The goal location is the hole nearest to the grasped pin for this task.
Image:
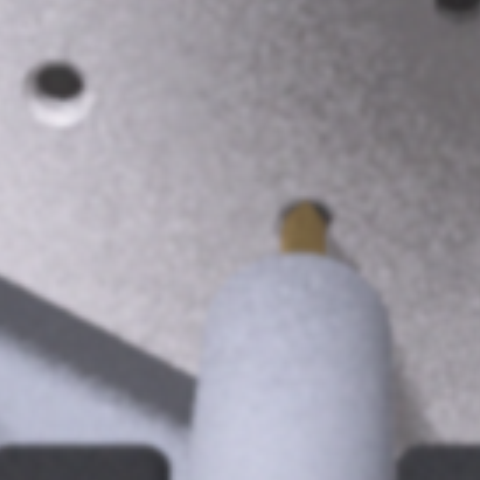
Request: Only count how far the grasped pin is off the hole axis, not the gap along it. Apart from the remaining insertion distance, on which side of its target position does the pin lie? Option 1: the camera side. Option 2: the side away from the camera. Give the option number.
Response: 1
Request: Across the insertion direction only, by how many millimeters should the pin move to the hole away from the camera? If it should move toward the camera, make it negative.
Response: +3.3 mm
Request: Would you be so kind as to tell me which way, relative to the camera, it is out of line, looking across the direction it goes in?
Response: Toward the camera
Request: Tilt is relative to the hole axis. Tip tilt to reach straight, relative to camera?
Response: 2° toward the camera.
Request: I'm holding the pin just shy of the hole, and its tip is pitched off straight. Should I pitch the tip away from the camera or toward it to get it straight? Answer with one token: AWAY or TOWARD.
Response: TOWARD
